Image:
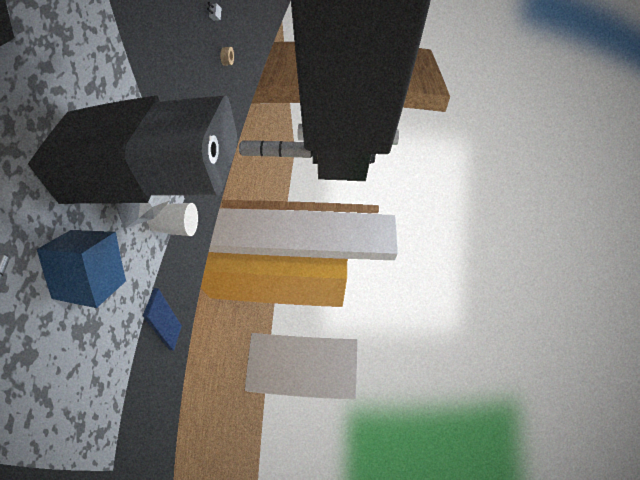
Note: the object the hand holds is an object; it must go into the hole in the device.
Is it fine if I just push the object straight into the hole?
Yes. It's lined up and straight, so push it straight in.
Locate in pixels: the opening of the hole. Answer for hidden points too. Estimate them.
(213, 149)
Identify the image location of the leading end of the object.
(240, 148)
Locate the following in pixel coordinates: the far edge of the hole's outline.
(216, 149)
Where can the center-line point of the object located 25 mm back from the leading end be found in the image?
(300, 149)
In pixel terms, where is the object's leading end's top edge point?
(240, 142)
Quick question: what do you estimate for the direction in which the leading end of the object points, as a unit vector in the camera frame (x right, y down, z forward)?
[-1.00, -0.06, 0.00]
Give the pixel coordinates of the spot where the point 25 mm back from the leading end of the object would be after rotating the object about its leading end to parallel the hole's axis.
(300, 148)
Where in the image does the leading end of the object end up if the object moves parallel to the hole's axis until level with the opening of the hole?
(213, 148)
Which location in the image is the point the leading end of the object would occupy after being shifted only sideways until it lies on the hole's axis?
(240, 148)
